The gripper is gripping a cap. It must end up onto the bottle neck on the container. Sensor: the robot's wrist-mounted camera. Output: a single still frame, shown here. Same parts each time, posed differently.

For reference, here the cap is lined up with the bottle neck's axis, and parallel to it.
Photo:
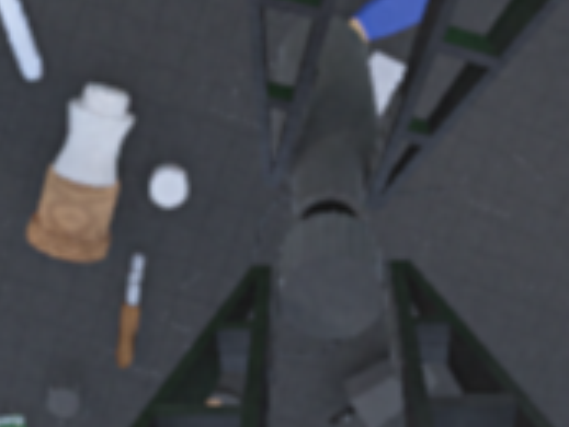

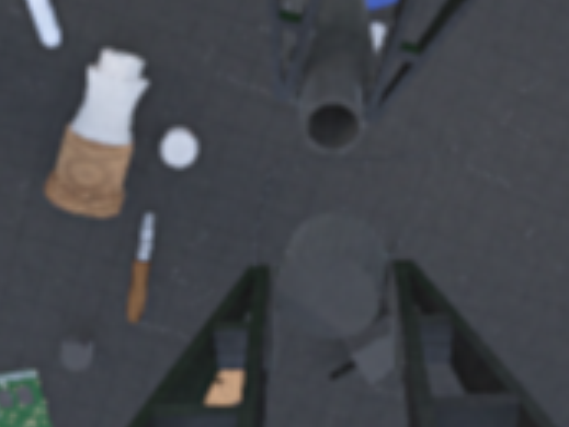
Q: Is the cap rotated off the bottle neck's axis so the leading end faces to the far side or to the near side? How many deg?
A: far side, 2.0 deg
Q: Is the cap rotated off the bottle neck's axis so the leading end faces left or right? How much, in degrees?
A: right, 10.1 deg
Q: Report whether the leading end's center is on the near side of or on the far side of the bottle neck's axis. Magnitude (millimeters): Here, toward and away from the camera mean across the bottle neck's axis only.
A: far side, 6 mm
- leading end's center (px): (338, 255)
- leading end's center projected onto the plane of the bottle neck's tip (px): (333, 147)

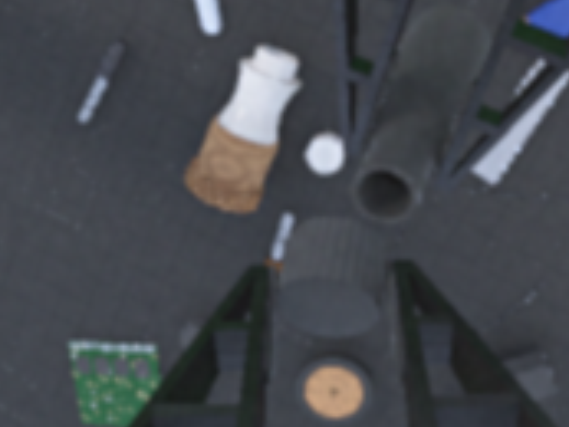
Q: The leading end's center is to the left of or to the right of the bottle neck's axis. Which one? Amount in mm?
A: left, 4 mm
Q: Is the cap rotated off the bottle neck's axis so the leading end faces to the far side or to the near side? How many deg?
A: near side, 13.1 deg
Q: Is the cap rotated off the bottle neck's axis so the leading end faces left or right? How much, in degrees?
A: left, 11.3 deg
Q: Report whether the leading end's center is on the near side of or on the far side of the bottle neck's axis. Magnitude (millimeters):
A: near side, 1 mm
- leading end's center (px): (337, 249)
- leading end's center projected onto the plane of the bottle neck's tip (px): (368, 184)

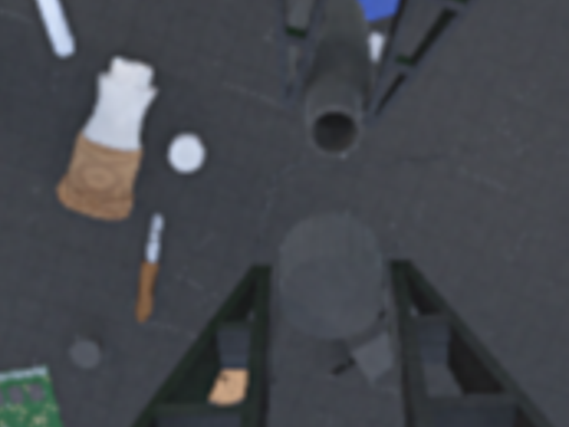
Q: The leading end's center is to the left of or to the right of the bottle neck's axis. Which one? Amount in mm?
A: left, 2 mm
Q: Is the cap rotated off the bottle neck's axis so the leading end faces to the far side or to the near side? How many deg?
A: near side, 0.5 deg
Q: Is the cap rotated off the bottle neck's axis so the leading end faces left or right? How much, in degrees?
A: 0.0 deg
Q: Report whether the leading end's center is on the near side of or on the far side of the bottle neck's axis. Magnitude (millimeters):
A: near side, 4 mm
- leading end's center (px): (330, 254)
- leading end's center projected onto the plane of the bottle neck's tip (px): (326, 118)
